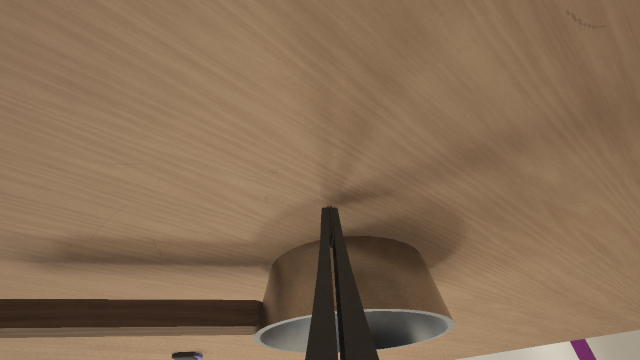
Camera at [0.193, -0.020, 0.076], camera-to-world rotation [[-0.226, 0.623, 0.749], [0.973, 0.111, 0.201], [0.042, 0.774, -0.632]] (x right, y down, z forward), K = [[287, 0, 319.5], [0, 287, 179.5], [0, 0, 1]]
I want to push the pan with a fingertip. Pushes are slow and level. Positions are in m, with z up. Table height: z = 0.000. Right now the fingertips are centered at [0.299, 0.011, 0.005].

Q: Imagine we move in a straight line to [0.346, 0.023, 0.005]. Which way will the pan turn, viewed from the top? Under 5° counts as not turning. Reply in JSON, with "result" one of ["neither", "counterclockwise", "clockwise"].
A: {"result": "neither"}

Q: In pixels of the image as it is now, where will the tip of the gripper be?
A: [327, 257]

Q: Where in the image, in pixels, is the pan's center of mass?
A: [327, 294]

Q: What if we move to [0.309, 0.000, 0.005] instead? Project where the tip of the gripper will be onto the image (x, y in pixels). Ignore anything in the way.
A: [299, 221]

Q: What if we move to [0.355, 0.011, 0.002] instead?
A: [305, 258]

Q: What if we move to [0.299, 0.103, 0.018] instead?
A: [512, 252]
